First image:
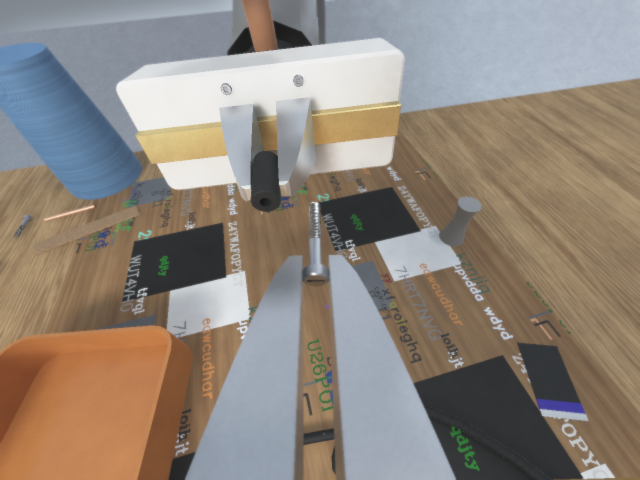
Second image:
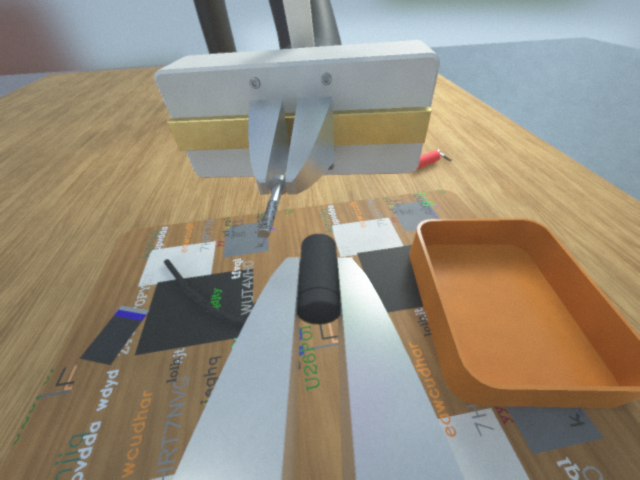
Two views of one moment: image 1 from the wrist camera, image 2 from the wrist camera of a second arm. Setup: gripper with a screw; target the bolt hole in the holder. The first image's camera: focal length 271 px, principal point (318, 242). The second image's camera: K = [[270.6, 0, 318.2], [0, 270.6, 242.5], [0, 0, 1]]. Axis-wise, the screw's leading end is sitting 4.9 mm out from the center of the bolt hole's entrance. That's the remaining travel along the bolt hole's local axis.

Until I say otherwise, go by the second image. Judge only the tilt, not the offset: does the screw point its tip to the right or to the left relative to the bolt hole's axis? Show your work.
Tip at (263, 233)
30 mm back along its center line: (280, 182)
If it were straight, that would be at (274, 183)
The difference has a component of 5.3 px to the right
At about 2.53 px/mm, that's 5.3 / 2.53 = 2.1 mm
Its tail end leans asin(2.1 / 30) = 4° that way, so its tip points to the left
=> Left
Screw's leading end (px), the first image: (314, 205)
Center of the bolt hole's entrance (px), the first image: (265, 202)
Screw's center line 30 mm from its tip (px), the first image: (316, 280)
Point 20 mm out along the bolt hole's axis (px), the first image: (264, 246)
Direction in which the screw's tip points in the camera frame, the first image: [-0.02, -0.80, 0.60]
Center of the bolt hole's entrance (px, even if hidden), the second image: (318, 245)
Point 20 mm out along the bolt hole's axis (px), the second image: (318, 206)
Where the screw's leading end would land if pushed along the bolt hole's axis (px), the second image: (261, 244)
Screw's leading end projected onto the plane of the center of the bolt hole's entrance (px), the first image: (313, 195)
